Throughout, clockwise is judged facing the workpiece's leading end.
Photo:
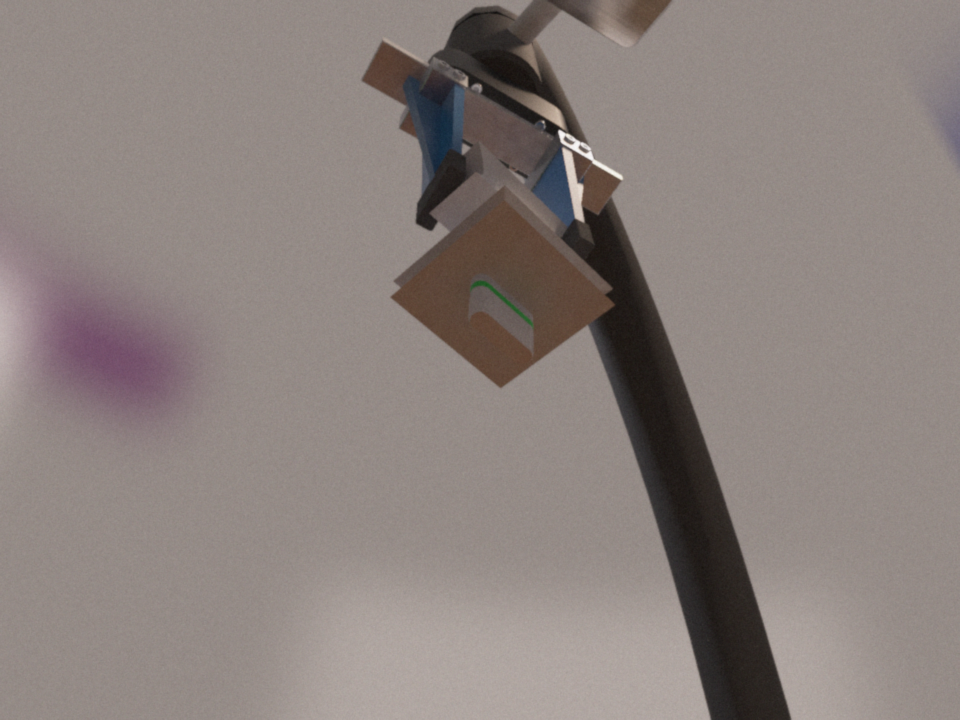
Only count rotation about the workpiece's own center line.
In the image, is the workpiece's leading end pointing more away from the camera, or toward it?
toward
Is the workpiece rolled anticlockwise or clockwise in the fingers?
clockwise
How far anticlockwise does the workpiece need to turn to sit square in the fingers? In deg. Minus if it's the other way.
15
